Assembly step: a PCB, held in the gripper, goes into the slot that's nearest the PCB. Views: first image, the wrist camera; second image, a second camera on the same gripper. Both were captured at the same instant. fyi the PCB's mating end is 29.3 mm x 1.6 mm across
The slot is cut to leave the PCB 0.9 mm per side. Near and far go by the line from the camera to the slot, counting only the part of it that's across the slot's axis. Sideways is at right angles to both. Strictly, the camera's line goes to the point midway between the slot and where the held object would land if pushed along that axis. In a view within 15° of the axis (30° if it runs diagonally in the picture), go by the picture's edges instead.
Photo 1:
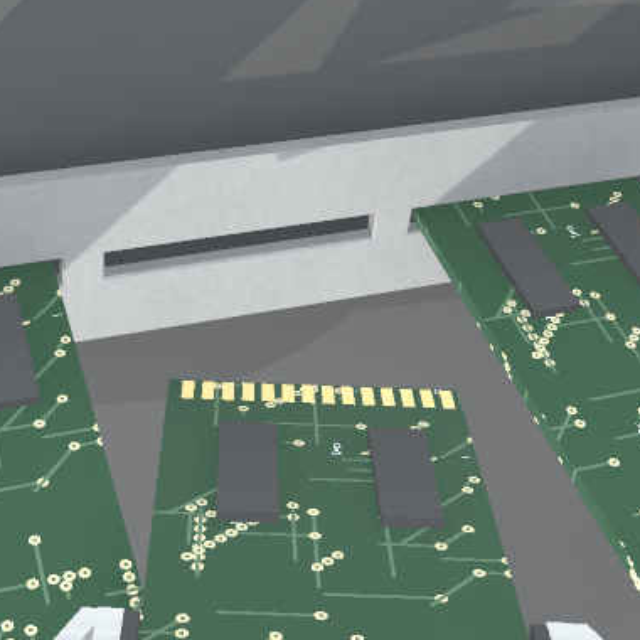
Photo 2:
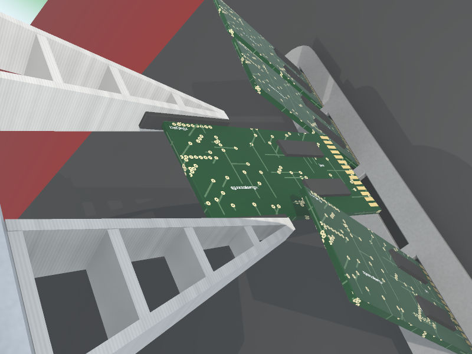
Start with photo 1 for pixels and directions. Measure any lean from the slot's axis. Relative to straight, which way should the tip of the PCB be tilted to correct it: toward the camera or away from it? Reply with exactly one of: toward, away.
toward

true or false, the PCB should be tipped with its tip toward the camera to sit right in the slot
true

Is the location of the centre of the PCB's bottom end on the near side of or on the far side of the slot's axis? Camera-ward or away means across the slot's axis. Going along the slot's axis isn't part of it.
far side

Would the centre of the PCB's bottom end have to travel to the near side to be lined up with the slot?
yes

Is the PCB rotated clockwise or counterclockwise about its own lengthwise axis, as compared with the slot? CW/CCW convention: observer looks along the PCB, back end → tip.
clockwise

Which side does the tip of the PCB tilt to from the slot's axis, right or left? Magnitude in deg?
9° right

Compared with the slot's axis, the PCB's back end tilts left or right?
left
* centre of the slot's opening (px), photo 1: [243, 245]
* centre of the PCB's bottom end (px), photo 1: [313, 390]
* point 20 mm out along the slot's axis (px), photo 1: [299, 371]
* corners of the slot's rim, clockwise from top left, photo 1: [104, 253], [376, 214], [372, 238], [104, 278]
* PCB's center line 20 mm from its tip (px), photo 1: [322, 500]
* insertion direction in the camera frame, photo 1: [-0.30, -0.57, 0.76]
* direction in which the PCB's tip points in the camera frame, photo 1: [-0.02, -0.31, 0.95]
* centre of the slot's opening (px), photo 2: [380, 208]
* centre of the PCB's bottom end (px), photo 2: [351, 172]
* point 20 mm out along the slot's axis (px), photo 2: [345, 182]
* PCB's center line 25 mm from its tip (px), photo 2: [291, 171]
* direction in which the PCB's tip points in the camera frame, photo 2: [0.77, 0.00, 0.64]
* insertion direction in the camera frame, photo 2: [0.69, 0.42, 0.60]
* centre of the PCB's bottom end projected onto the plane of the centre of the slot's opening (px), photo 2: [386, 198]
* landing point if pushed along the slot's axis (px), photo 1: [256, 264]
